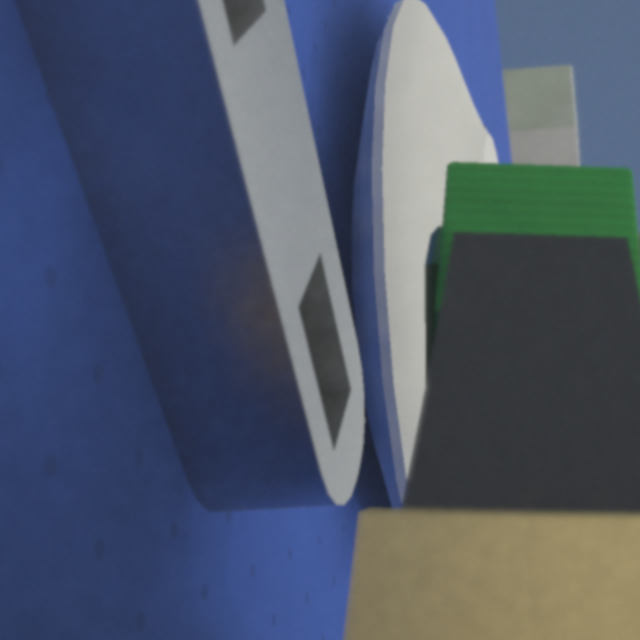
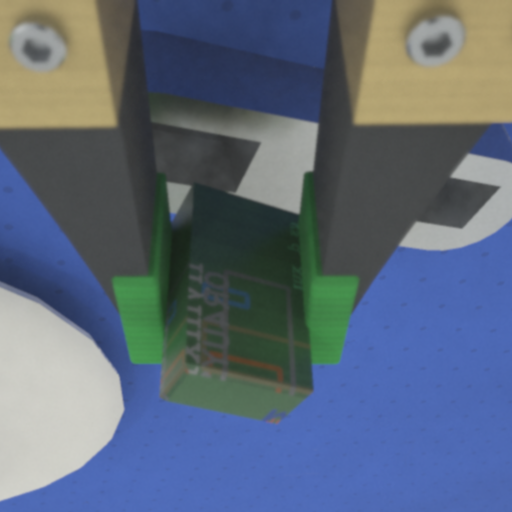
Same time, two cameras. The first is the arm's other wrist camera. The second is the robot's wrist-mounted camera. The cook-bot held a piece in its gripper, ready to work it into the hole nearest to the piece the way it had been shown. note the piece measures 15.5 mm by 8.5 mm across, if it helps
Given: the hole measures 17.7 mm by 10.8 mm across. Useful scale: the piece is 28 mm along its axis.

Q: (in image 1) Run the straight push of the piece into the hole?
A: Not yet. Swing the piece's back end 5° toward the top of the picture and 5° toward the viewer, pivoting on its tip. Roll it 4° anticlockwise, as seen from its back end. Shift the piece 3.1 mm toward the bottom of the picture and 3.8 mm away from the viewer. Then guide it straight in.

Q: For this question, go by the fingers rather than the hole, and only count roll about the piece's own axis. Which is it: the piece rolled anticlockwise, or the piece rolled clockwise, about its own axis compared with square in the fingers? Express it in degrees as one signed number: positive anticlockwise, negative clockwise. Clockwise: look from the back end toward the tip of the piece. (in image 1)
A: -24
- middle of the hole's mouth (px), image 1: (327, 352)
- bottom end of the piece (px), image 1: (428, 314)
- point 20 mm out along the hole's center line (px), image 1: (520, 339)
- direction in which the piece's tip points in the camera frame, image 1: [-1.00, -0.03, -0.04]
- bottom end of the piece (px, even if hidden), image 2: (235, 214)
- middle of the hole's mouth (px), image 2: (191, 158)
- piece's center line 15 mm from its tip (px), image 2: (235, 304)
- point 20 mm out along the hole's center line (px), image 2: (206, 268)
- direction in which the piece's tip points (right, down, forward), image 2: [0.02, -0.81, 0.59]
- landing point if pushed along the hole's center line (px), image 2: (225, 156)
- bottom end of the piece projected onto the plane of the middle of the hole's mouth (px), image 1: (315, 322)

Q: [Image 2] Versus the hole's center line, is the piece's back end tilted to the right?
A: no

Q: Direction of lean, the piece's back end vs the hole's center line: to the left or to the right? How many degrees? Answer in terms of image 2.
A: 7° left
